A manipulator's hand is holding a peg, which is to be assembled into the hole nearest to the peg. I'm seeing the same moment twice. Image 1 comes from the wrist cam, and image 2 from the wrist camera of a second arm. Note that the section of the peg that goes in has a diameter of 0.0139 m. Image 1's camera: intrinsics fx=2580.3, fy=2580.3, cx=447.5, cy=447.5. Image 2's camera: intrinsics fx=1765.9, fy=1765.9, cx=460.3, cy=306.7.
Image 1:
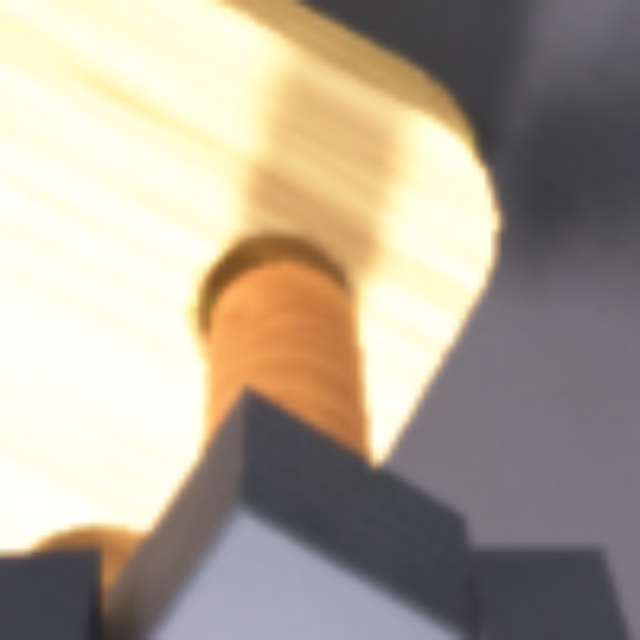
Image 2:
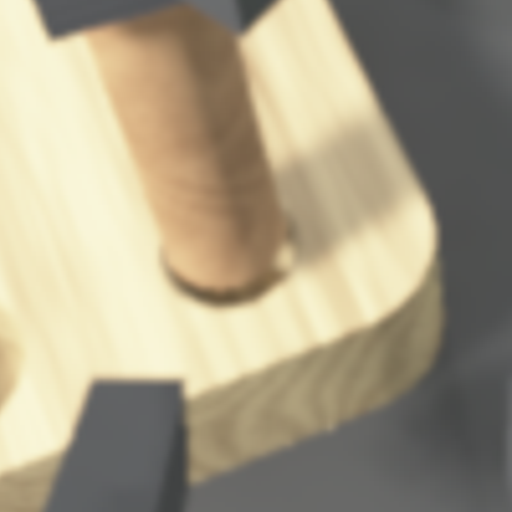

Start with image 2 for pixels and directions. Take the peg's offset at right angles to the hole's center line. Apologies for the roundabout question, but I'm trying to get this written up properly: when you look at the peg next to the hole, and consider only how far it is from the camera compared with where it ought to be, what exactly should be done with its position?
Move it farther from the camera
